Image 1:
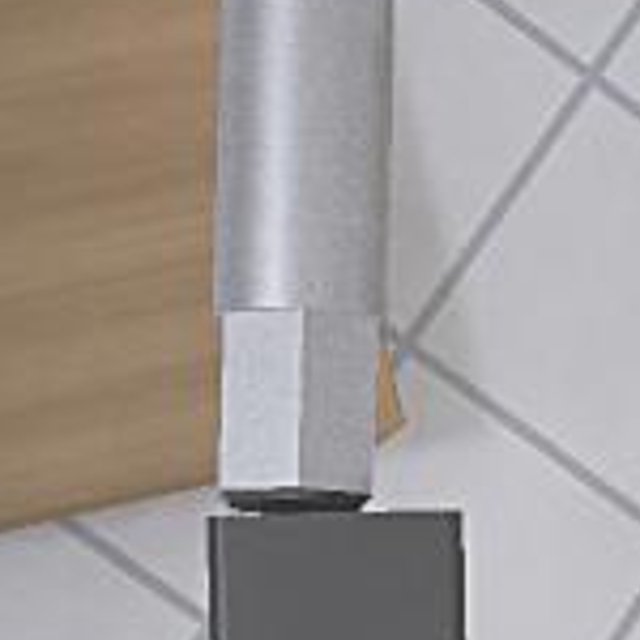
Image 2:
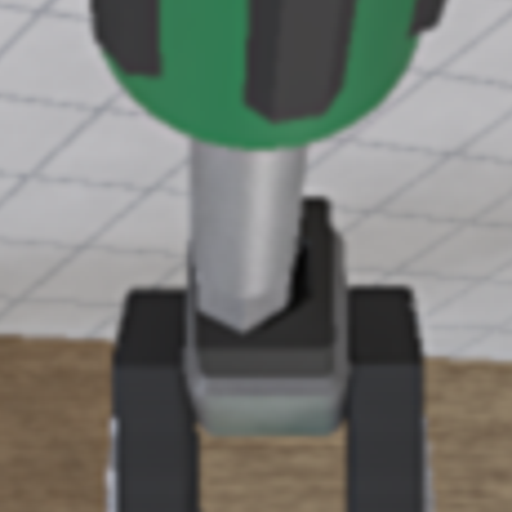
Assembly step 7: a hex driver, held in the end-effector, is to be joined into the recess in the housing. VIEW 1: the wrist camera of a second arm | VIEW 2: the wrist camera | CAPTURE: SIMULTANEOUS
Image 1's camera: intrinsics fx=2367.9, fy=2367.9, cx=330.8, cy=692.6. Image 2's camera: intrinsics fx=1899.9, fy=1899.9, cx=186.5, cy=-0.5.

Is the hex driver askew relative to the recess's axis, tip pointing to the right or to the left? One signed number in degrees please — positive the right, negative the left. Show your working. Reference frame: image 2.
Tip at [240, 285]
50 mm back along its center line: [254, 46]
If it were straight, that would be at [216, 97]
The difference has a component of 43.2 px to the right
At about 14.04 px/mm, that's 43.2 / 14.04 = 3.1 mm
Its back end leans asin(3.1 / 50) = 4° that way, so its tip points to the left
Answer: -4
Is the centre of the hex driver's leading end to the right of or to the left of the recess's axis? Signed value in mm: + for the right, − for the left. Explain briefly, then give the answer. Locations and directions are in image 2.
Tip at [240, 285], recess at [263, 271]
Gap along the axis ≈ 0.5 mm
Pushed straight in, it lands at [240, 286]
Its miss has a component of 24.3 px to the left
Scale that way ≈ 10.5 px/mm
Offset = 24.3 / 10.5 = 2.3 mm
Answer: -2.3
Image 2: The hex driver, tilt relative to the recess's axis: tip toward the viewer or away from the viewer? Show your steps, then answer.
Tip at [240, 285]
50 mm back along its center line: [254, 46]
If it were straight, that would be at [216, 97]
The difference has a component of 47.9 px away from the viewer
At about 13.05 px/mm, that's 47.9 / 13.05 = 3.7 mm
Its back end leans asin(3.7 / 50) = 4° that way, so its tip points toward the viewer
Answer: Toward
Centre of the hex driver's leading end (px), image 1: [294, 507]
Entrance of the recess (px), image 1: [334, 517]
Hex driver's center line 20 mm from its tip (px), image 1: [305, 143]
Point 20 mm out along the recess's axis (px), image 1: [325, 150]
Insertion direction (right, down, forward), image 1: [0.03, 1.00, 0.04]
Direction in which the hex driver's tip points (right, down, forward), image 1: [-0.03, 1.00, -0.04]
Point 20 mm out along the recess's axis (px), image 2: [258, 207]
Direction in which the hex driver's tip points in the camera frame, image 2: [0.00, 0.47, 0.88]
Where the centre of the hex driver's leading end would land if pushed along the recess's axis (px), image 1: [294, 517]
